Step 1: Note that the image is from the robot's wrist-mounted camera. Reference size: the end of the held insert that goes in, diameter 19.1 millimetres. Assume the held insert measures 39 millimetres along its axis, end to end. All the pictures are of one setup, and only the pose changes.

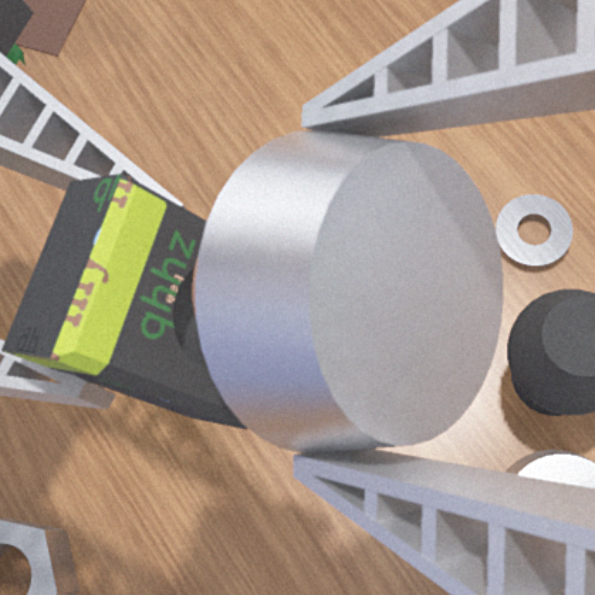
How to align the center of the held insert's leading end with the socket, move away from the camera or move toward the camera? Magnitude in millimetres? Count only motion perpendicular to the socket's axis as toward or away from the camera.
5.3 mm away

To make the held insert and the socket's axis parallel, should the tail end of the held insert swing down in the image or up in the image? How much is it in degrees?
0.0°
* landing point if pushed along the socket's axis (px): (195, 288)
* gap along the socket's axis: 10.0 mm

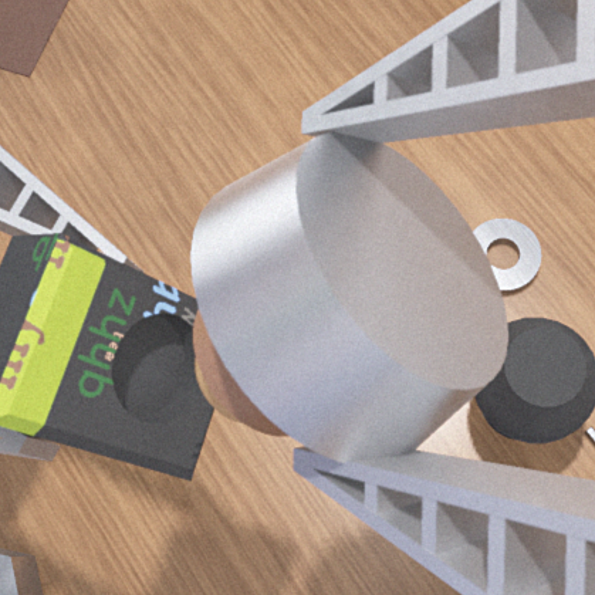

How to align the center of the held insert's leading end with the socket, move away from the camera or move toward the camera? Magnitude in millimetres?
0.0 mm

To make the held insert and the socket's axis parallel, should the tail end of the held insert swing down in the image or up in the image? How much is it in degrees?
29.8° down
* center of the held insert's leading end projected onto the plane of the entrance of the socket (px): (161, 367)
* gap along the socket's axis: 20.9 mm

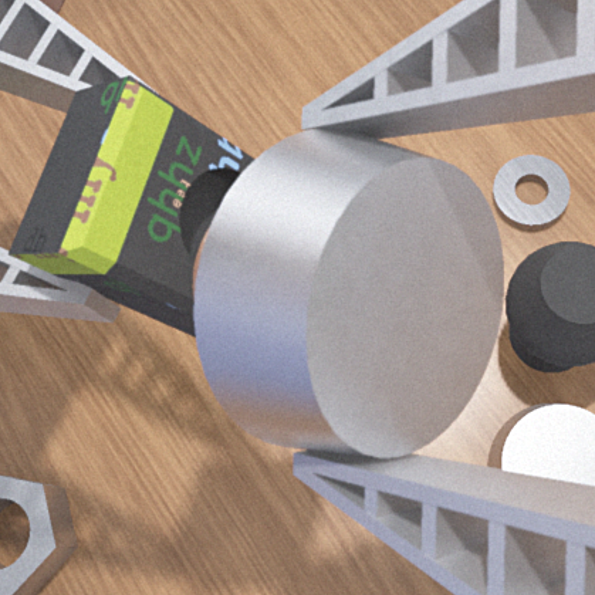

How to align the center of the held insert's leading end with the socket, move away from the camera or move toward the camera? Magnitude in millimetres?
6.6 mm away

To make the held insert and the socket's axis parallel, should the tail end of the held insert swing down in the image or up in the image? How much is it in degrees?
7.6° up
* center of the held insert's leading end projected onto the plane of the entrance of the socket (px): (196, 270)
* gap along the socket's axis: 10.0 mm

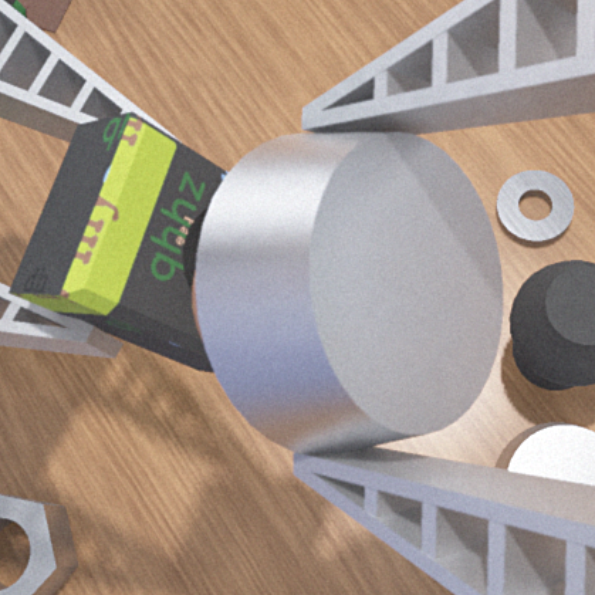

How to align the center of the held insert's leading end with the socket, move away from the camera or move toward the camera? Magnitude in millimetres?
5.3 mm away

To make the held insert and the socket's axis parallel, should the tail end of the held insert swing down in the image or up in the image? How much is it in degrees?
5.7° down
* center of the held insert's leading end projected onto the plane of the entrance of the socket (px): (203, 302)
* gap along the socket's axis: 7.6 mm

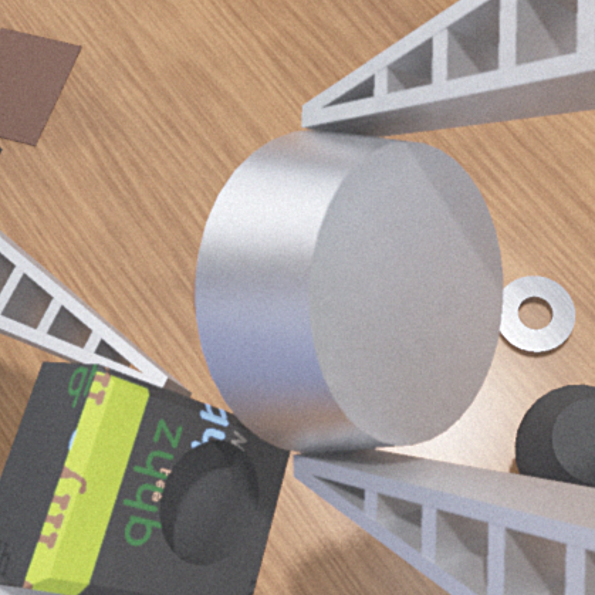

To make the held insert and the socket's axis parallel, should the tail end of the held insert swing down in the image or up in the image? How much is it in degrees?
3.1° up
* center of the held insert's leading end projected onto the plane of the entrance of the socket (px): (226, 289)
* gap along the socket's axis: 1.4 mm

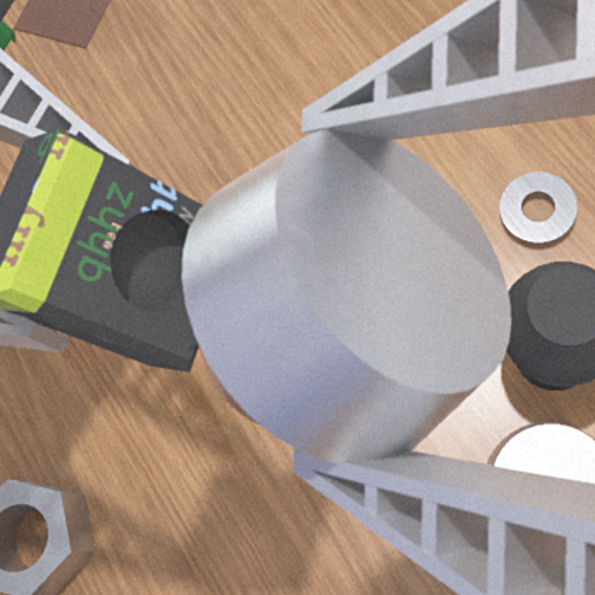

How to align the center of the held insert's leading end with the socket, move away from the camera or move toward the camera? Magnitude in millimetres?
1.9 mm toward

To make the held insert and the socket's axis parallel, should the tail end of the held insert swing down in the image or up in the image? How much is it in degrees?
28.0° down
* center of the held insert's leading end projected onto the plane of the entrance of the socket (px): (160, 356)
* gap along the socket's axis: 29.6 mm

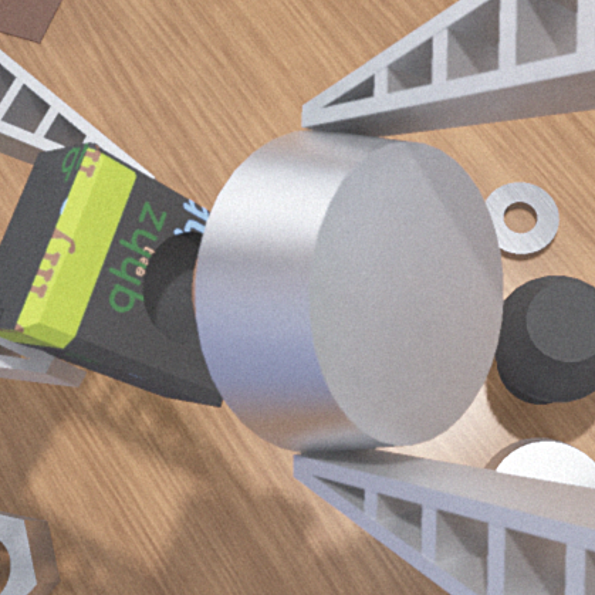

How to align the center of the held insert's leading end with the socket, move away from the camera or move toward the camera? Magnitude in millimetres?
0.0 mm

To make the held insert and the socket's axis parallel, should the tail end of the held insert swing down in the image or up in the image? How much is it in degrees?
0.0°
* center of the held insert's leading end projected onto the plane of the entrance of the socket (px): (192, 288)
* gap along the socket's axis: 11.0 mm

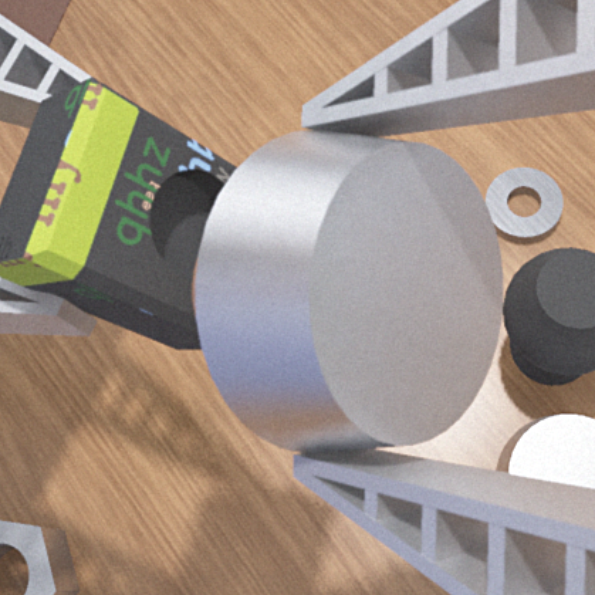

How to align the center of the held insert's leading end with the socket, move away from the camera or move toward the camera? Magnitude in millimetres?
2.3 mm away

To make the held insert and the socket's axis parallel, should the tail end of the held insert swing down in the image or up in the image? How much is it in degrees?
4.3° up
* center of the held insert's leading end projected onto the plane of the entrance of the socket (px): (198, 292)
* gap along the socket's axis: 9.4 mm
